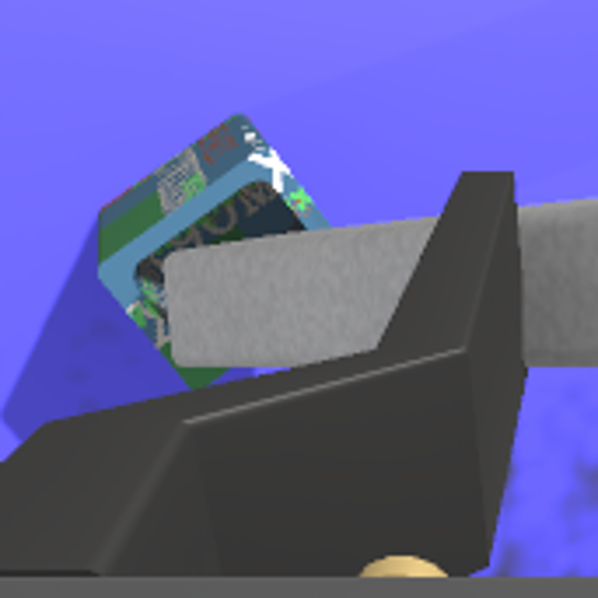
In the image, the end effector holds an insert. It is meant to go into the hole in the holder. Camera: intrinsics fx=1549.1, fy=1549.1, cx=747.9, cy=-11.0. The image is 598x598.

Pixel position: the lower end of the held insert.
(240, 298)

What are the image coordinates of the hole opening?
(232, 268)

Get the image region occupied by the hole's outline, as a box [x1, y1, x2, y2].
[124, 172, 334, 366]

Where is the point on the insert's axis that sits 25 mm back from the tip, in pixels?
(360, 290)

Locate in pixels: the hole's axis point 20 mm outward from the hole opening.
(246, 307)

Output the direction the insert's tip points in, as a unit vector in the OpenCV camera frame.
[-0.72, 0.17, 0.68]

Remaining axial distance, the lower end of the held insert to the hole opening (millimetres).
Unclear when looking along the axis: roughly 0 to 10 mm. A side view would help.

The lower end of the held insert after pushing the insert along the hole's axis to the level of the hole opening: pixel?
(235, 284)

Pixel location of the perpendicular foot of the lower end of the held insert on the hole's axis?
(236, 281)

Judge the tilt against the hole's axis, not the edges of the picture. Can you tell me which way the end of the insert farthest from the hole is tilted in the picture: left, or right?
Right

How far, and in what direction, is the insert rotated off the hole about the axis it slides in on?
32 degrees clockwise

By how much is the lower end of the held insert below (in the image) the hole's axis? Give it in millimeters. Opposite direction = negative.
2.0

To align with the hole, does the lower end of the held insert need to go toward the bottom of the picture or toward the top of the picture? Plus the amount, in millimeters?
2.0 mm up

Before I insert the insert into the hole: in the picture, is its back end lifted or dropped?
Lifted

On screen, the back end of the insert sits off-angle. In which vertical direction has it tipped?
Up

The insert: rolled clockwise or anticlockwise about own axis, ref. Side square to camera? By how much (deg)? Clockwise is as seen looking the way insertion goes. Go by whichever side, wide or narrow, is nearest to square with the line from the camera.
6° anticlockwise
